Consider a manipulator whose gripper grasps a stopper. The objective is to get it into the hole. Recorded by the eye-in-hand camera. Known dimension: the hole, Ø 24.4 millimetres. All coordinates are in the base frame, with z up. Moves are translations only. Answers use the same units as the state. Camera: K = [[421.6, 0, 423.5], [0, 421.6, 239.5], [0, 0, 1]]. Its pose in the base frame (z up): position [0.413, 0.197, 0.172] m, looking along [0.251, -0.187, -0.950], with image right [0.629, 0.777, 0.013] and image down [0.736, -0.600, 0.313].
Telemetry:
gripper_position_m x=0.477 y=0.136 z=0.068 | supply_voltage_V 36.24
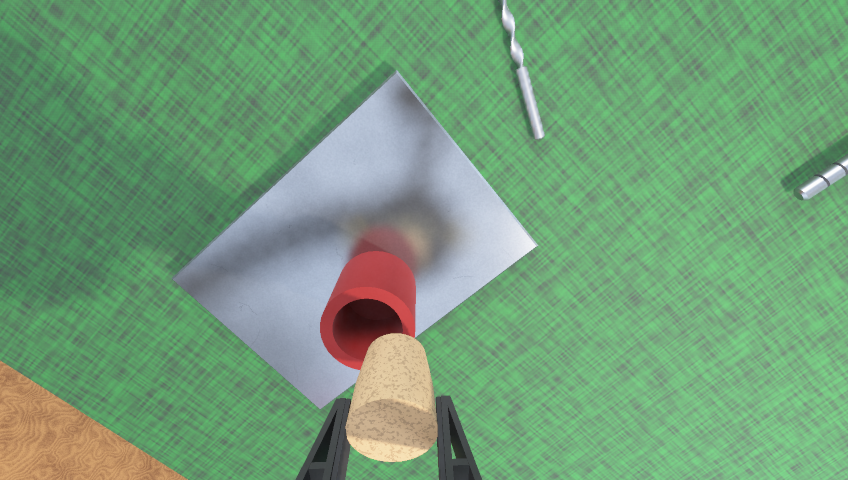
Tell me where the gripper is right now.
x=0.477 y=0.136 z=0.068
